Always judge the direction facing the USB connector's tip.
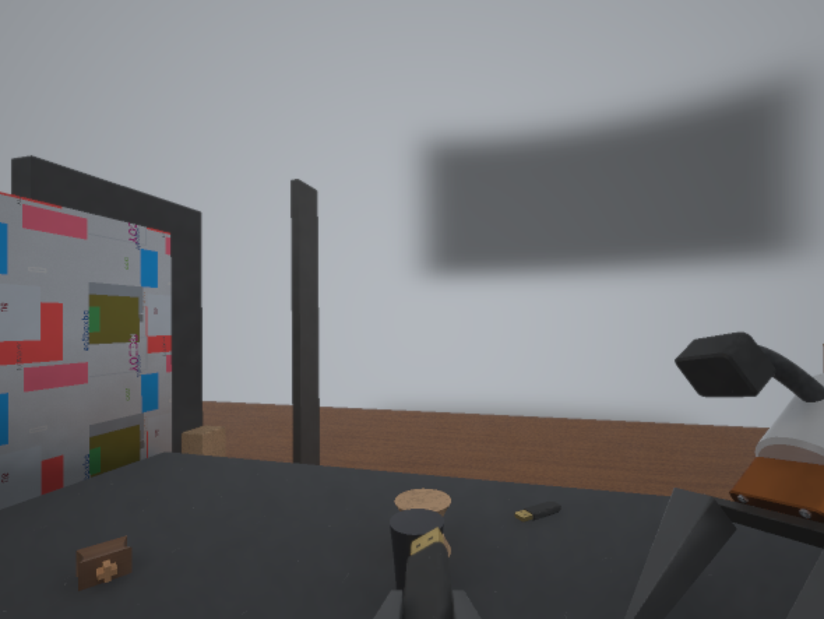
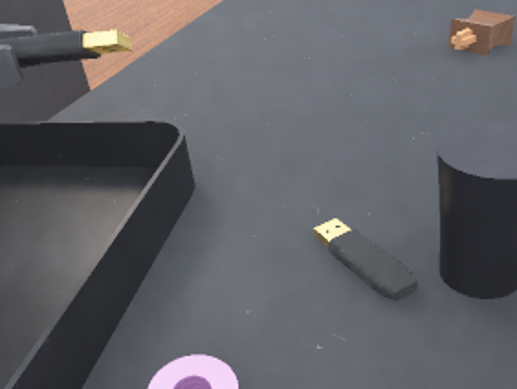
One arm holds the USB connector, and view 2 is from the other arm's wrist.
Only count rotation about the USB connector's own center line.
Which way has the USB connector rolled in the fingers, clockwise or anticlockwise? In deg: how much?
30 degrees clockwise
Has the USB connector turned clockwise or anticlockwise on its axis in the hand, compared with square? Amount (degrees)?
30 degrees clockwise
